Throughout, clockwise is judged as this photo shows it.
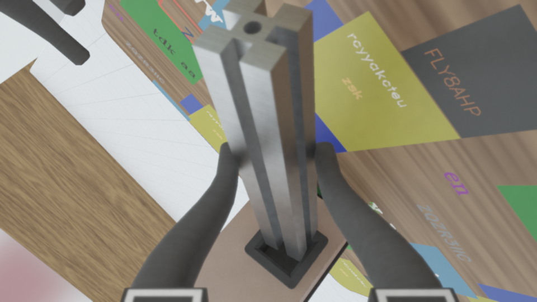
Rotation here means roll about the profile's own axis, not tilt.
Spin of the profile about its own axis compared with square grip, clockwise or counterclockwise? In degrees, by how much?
30 deg clockwise
